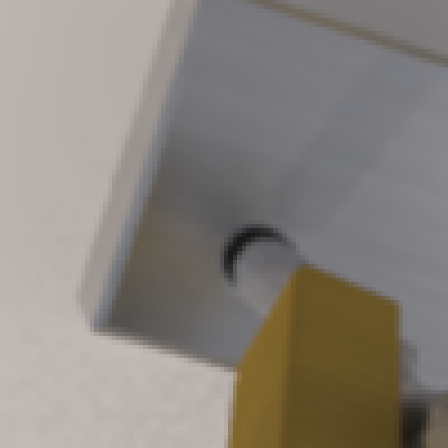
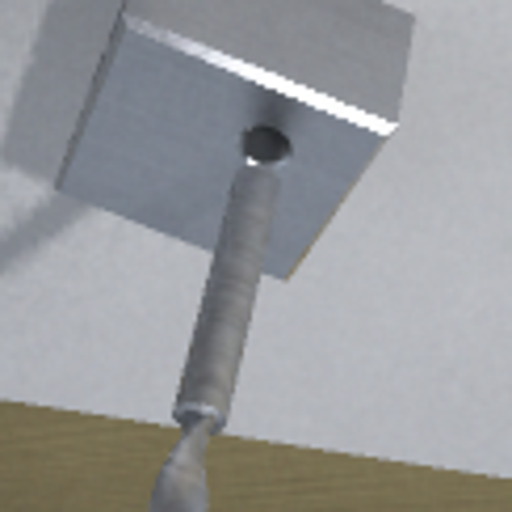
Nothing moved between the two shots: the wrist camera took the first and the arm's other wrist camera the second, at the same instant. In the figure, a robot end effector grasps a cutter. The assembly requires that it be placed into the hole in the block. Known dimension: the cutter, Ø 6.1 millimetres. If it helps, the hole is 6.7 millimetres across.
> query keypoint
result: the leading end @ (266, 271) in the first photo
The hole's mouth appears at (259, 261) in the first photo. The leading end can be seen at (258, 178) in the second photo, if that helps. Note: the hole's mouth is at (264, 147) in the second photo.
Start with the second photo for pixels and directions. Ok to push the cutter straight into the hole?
Yes. It's lined up and straight, so push it straight in.
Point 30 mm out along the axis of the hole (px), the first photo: (316, 313)
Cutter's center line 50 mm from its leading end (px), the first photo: (379, 374)
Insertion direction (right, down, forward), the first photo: [-0.22, -0.02, 0.98]
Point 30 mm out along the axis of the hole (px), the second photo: (218, 333)
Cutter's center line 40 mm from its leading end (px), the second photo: (192, 447)
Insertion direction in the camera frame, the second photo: [0.22, -0.79, 0.58]
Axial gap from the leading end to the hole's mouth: 6 mm
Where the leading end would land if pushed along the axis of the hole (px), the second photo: (266, 147)
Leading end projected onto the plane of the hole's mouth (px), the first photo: (257, 262)
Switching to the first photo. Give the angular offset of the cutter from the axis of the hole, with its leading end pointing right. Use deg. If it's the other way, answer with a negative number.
0
